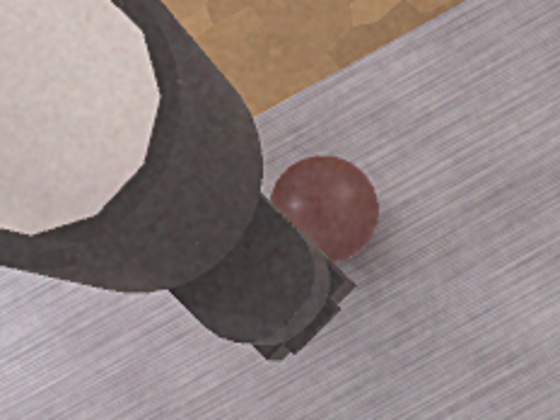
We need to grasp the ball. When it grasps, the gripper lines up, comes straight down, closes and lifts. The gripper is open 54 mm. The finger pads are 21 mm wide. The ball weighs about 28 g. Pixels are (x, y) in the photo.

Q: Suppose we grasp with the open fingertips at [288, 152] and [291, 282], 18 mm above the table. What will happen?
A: It's held firmly, and lifts cleanly.
